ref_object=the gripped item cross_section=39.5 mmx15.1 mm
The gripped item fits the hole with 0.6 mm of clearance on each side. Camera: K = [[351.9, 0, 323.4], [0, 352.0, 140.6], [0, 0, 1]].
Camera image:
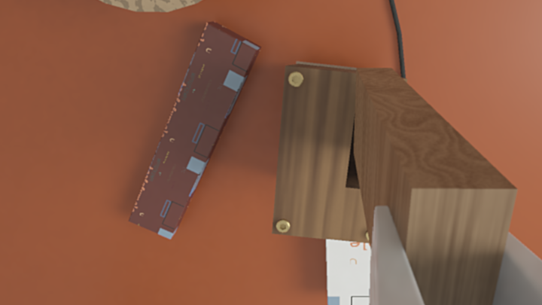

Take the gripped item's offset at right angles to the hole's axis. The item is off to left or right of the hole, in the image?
Right
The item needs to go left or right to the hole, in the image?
Left
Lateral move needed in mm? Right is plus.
-0.7 mm
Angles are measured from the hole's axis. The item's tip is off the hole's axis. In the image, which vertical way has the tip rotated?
Up
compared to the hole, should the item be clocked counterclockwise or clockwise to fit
clockwise
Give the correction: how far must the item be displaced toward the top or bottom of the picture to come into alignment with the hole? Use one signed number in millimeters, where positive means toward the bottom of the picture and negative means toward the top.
+19.2 mm
